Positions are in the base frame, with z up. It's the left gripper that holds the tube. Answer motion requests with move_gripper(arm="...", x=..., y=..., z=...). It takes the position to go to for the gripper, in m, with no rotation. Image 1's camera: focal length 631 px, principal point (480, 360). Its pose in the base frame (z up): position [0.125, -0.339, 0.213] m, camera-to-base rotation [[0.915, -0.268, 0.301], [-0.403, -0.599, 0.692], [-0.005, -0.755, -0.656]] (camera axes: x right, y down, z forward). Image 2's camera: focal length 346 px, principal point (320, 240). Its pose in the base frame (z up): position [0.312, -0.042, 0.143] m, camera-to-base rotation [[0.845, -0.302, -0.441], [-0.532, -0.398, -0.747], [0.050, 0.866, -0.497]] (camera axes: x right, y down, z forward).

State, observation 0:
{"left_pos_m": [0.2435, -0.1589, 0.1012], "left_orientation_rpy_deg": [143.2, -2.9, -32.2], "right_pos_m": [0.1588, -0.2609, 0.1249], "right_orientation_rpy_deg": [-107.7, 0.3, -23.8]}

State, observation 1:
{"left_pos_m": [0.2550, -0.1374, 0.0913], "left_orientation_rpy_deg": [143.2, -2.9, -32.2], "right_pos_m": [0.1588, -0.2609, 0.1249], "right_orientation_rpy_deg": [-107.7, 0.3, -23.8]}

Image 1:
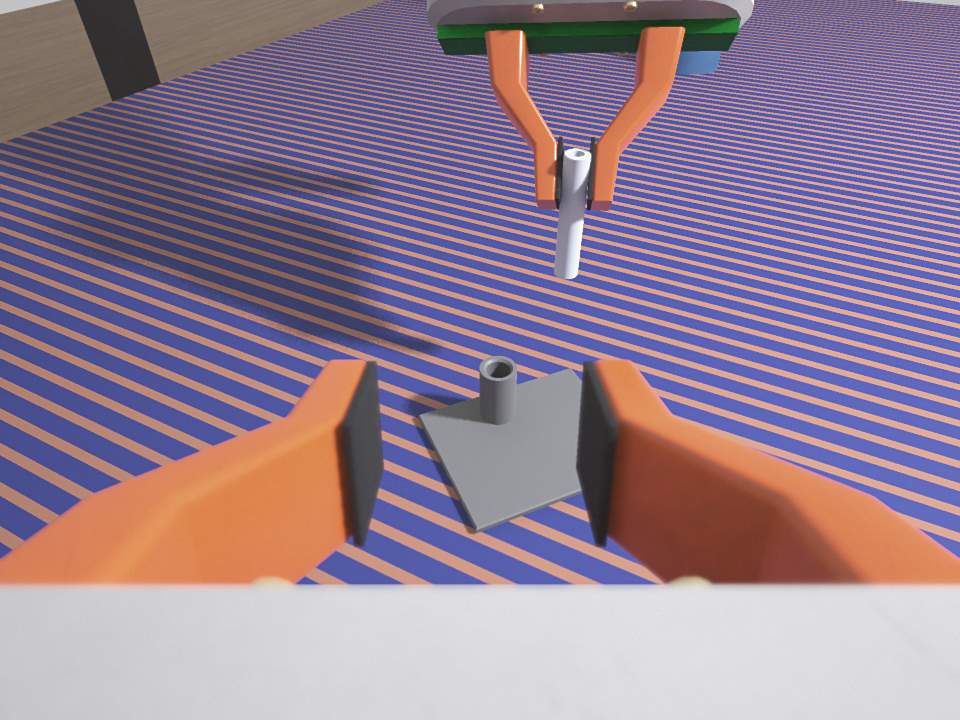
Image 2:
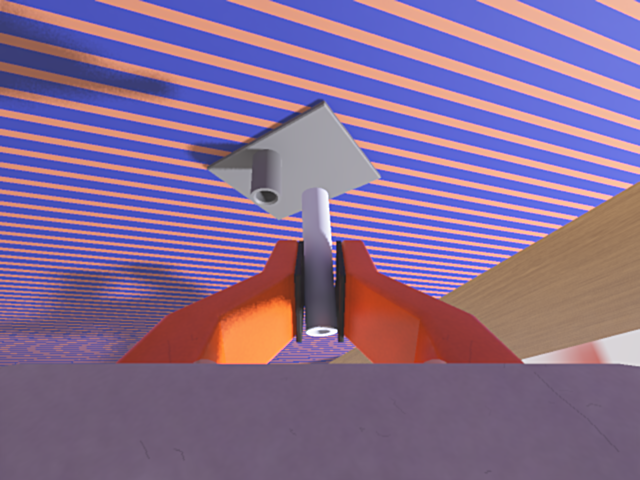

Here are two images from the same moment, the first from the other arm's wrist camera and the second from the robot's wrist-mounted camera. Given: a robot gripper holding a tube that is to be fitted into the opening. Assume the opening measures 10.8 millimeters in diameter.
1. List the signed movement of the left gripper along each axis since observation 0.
[0.0115, 0.0215, -0.0099]

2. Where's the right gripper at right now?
[0.1588, -0.2609, 0.1249]

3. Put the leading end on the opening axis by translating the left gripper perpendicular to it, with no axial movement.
move_gripper(arm="left", x=0.2141, y=-0.1551, z=0.0913)
